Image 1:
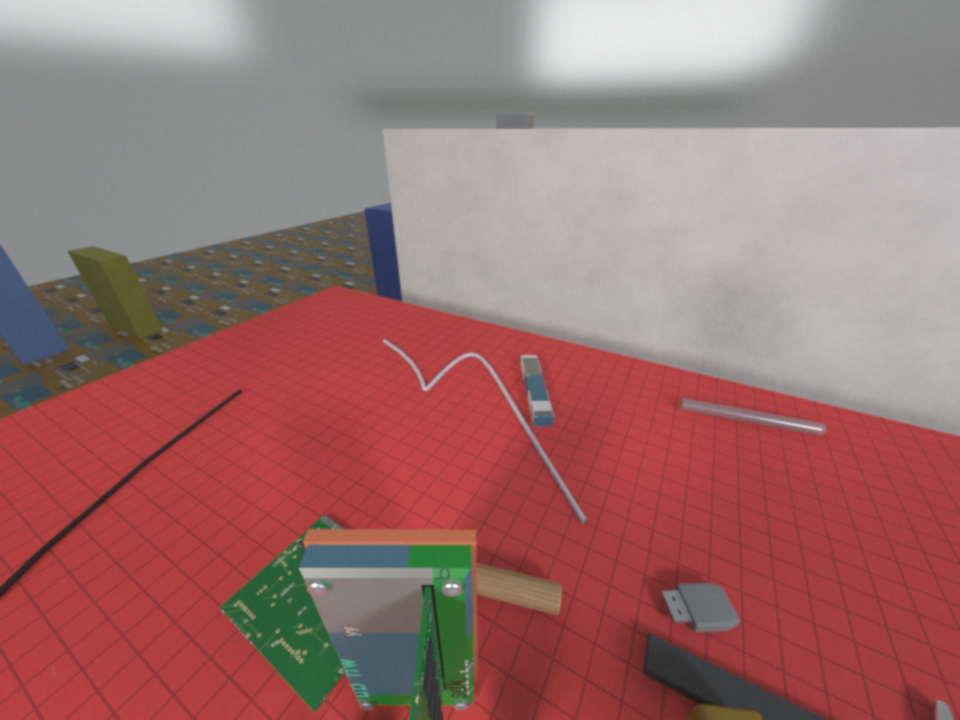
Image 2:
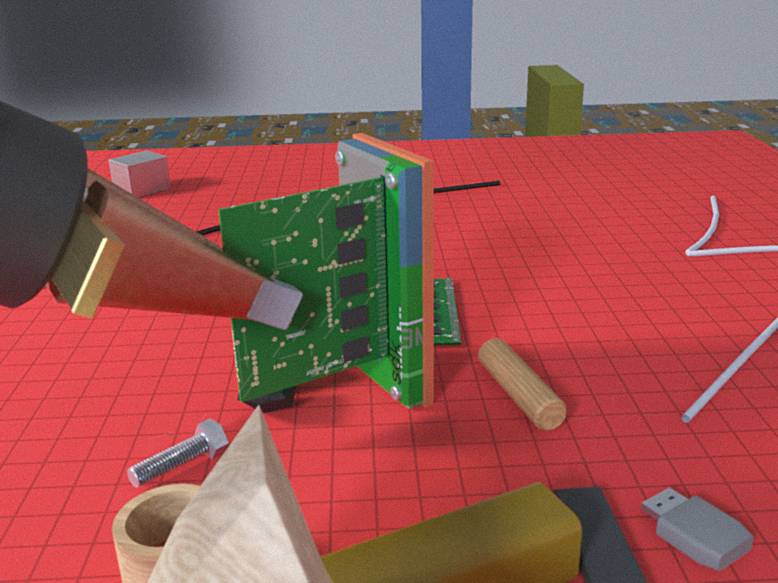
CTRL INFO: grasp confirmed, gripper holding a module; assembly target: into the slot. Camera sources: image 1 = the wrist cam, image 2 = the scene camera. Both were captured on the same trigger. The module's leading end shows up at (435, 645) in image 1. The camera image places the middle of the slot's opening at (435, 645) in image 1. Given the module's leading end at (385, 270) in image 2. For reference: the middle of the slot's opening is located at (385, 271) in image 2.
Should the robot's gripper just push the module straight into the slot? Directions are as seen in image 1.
Yes. It's lined up and straight, so slide it straight in.
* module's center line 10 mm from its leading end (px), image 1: (432, 681)
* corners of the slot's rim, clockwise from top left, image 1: (421, 584), (433, 584), (446, 689), (437, 689)
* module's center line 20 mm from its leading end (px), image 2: (340, 282)
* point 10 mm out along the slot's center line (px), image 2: (363, 276)
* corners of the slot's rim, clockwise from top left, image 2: (380, 174), (385, 176), (390, 359), (385, 356)
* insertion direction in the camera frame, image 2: [0.85, -0.24, 0.47]
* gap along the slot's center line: 0.1 mm
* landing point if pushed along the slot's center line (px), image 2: (385, 270)
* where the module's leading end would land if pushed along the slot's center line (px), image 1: (435, 644)

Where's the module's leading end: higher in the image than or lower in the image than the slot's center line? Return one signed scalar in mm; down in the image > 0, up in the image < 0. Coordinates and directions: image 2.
-0.2

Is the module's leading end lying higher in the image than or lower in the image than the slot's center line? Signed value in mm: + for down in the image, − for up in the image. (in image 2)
-0.2
